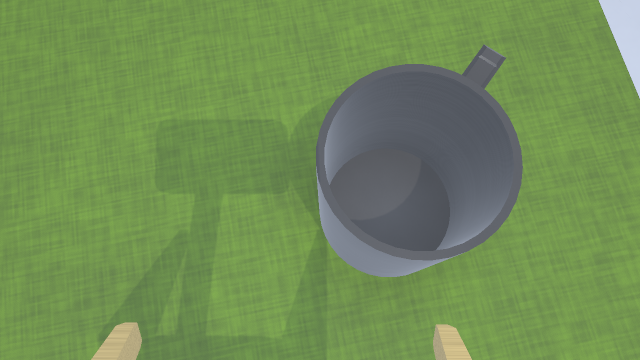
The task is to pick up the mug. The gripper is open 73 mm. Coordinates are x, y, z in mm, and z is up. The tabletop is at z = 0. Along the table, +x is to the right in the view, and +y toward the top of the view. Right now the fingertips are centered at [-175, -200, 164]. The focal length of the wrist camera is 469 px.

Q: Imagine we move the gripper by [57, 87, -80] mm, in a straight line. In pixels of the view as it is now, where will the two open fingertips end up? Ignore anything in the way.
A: [348, 124] and [507, 124]

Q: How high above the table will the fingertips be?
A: 84 mm

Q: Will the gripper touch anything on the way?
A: Yes
